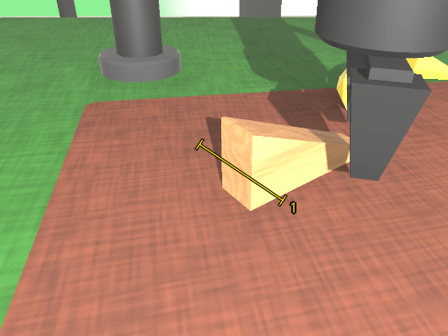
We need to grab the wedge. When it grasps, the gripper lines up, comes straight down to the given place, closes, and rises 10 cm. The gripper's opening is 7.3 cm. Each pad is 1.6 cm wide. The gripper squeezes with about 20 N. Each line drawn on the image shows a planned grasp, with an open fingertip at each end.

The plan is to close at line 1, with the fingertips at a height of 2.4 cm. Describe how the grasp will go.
It's held firmly, and lifts cleanly.
